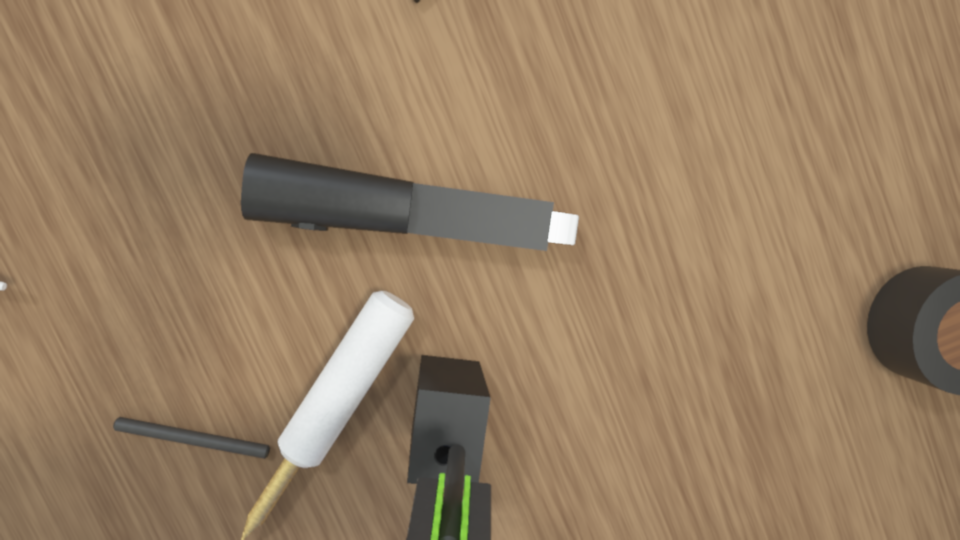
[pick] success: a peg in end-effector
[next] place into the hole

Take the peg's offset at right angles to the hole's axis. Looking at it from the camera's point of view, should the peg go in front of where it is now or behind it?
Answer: behind
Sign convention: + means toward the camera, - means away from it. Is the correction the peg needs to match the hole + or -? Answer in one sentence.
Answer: The correction is -.
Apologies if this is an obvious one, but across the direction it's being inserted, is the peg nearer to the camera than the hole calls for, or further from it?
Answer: nearer
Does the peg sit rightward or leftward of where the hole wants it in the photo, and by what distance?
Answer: Rightward, 3.1 mm
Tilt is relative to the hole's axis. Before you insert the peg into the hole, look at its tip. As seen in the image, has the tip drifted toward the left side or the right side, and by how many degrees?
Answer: The right side, 4 degrees
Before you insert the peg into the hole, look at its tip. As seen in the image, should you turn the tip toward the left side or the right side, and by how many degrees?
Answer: The left side, 4 degrees
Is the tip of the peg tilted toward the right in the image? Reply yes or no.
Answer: yes
